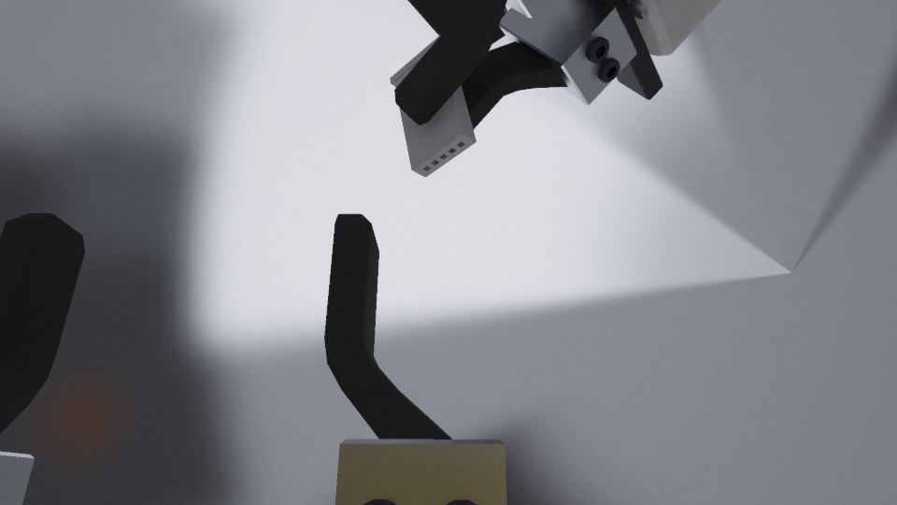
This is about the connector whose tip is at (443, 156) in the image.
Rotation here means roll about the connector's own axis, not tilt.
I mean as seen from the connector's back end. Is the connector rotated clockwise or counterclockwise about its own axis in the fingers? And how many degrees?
7° clockwise
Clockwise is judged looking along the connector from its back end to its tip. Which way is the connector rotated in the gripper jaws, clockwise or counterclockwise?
Clockwise
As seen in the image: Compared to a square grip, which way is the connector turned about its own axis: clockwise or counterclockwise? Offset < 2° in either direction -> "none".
Counterclockwise
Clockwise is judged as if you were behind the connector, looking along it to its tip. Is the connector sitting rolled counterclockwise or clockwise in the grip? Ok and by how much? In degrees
7° clockwise
